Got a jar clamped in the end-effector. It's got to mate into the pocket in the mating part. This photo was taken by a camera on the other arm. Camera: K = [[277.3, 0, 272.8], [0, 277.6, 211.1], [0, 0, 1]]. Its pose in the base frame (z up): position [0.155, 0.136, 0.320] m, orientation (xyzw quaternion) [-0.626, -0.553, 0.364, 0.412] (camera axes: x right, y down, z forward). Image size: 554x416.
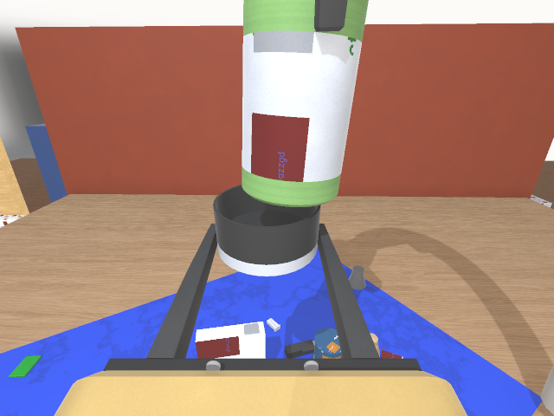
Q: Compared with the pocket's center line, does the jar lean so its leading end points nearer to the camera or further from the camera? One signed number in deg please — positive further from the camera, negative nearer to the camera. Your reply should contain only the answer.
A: -3.0
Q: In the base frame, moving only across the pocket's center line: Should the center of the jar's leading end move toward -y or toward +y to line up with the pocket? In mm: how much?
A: -y, 13.3 mm
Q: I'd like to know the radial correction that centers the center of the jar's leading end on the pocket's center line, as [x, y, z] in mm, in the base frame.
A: [-3.0, -13.3, 0.1]
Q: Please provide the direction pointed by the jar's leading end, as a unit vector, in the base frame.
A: [-0.02, -0.05, -1.00]
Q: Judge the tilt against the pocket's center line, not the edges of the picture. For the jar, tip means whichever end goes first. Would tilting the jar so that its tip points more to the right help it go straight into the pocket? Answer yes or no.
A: yes
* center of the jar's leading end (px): (289, 189)
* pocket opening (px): (267, 200)
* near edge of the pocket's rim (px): (264, 226)
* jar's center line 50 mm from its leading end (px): (296, 100)
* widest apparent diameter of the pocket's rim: 102 px
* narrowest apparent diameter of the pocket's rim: 44 px
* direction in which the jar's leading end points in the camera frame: [-0.05, 0.91, 0.41]
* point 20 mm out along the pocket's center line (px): (266, 169)
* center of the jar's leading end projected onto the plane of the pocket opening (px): (289, 201)
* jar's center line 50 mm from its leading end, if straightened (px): (292, 100)
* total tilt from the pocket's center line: 4.3°
